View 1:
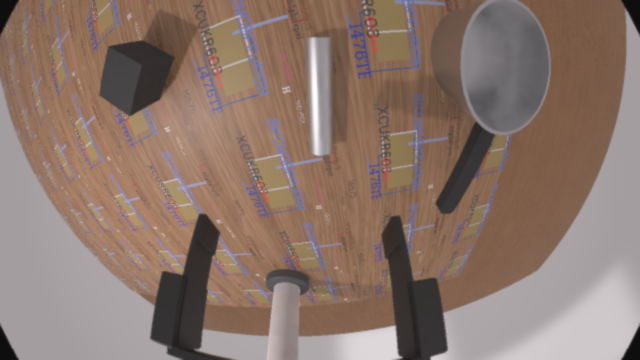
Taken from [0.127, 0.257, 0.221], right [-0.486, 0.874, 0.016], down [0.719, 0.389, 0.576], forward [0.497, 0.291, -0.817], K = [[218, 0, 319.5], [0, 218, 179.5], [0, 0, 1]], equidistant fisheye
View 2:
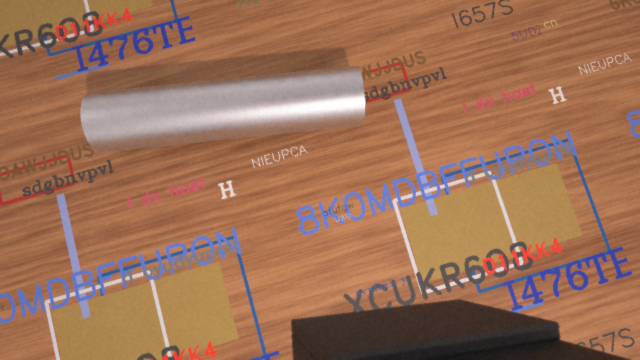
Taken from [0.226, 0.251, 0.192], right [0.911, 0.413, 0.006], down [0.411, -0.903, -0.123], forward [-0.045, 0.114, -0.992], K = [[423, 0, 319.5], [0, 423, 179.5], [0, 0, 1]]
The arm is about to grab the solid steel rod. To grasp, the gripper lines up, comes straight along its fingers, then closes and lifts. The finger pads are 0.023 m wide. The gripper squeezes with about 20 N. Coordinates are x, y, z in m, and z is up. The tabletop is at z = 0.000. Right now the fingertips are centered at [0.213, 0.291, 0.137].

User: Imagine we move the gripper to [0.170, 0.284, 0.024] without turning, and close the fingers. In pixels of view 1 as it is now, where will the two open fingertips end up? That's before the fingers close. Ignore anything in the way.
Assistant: [264, 102] and [374, 103]

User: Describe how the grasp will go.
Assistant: It slips out of the fingers as they lift.
